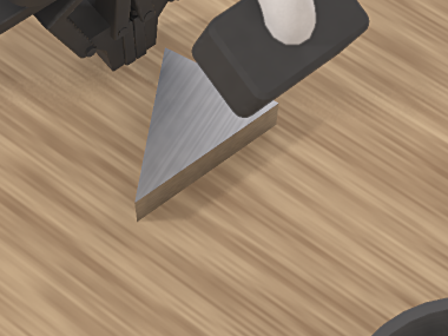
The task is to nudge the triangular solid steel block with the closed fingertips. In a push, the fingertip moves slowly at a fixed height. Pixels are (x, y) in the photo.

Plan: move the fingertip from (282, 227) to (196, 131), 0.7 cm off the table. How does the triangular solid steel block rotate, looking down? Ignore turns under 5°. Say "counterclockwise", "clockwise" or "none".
none
